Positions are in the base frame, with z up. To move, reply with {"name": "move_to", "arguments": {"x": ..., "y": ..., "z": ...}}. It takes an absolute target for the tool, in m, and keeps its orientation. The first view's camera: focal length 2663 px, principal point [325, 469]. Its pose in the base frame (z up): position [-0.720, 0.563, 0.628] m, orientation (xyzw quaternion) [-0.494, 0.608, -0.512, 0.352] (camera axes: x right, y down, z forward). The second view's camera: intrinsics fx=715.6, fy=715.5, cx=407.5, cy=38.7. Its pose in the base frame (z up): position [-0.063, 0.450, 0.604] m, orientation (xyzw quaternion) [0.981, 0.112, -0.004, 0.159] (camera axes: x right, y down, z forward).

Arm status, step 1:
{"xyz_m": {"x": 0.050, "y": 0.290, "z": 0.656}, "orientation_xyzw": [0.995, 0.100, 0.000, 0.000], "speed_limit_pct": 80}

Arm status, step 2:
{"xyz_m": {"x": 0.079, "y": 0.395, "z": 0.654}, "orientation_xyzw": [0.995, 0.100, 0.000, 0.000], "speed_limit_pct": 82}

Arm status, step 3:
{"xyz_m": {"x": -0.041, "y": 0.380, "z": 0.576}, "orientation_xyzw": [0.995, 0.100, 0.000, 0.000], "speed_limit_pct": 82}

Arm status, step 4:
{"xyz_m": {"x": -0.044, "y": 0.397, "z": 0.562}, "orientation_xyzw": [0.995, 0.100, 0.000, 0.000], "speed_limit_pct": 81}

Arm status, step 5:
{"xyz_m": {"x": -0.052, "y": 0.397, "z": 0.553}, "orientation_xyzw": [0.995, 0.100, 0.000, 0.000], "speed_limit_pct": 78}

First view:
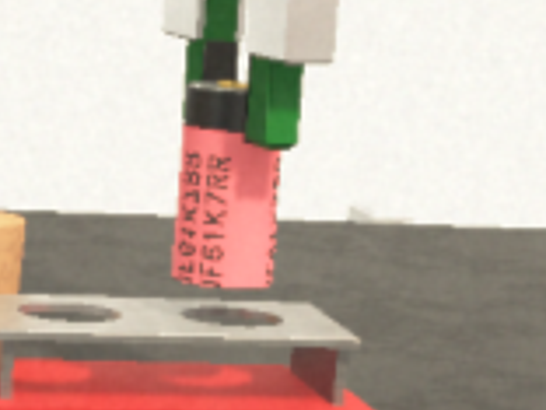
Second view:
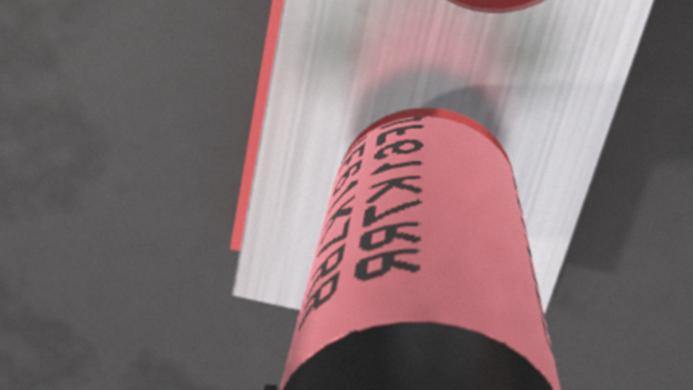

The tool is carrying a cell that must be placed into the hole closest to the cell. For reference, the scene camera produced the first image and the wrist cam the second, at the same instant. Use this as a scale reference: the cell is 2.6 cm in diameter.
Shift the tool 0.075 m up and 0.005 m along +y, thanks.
{"name": "move_to", "arguments": {"x": -0.052, "y": 0.402, "z": 0.628}}
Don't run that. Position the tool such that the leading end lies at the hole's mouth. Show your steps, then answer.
Now at {"x": -0.052, "y": 0.397, "z": 0.553}
Move by {"x": 0.001, "y": -0.004, "z": -0.010}
x: -0.052 + 0.001 = -0.051
y: 0.397 - 0.004 = 0.393
z: 0.553 - 0.010 = 0.543
Answer: {"name": "move_to", "arguments": {"x": -0.051, "y": 0.393, "z": 0.543}}
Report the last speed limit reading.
78%
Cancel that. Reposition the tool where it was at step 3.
{"name": "move_to", "arguments": {"x": -0.041, "y": 0.380, "z": 0.576}}
